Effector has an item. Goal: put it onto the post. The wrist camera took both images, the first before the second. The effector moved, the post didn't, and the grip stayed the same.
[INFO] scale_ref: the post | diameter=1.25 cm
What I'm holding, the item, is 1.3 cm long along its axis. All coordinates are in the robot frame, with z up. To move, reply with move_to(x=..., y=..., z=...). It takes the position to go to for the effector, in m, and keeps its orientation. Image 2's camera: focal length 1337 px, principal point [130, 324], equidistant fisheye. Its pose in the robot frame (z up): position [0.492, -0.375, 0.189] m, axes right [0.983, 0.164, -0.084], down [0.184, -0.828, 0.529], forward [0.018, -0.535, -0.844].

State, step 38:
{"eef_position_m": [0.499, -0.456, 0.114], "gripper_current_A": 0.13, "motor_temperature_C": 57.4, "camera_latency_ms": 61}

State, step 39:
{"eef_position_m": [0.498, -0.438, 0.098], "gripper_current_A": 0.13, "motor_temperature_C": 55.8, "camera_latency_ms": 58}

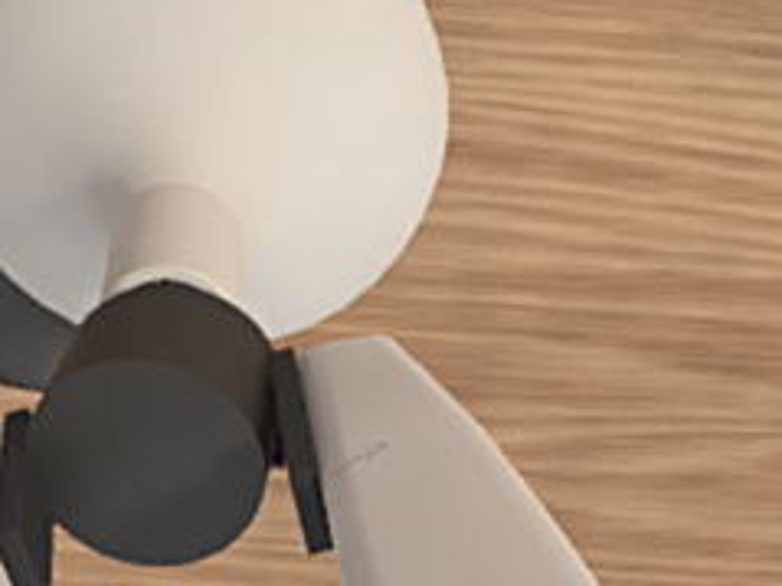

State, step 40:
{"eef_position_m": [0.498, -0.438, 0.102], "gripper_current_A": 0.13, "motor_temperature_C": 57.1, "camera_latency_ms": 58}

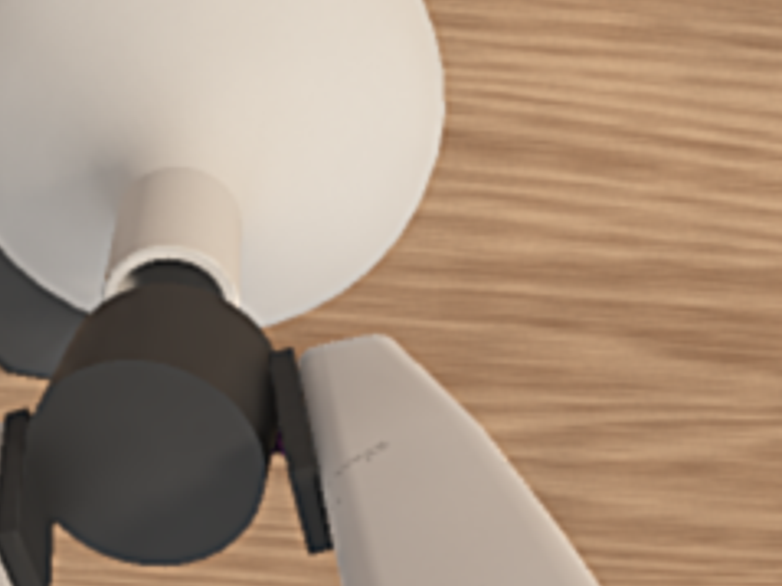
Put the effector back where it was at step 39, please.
move_to(x=0.498, y=-0.438, z=0.098)
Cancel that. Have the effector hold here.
move_to(x=0.498, y=-0.438, z=0.102)
